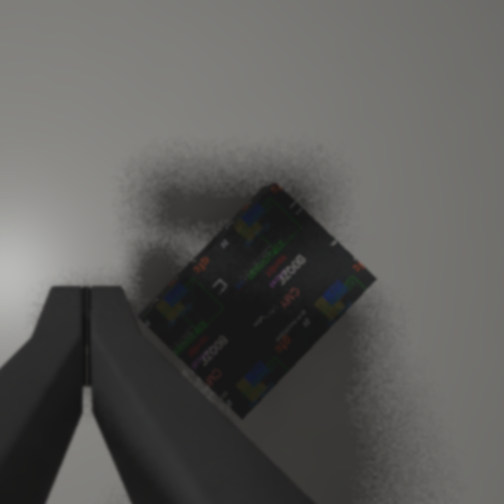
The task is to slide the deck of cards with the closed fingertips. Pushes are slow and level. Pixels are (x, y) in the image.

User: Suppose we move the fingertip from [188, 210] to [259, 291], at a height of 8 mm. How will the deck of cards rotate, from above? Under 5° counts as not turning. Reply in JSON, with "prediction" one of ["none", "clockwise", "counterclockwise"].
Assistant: {"prediction": "clockwise"}
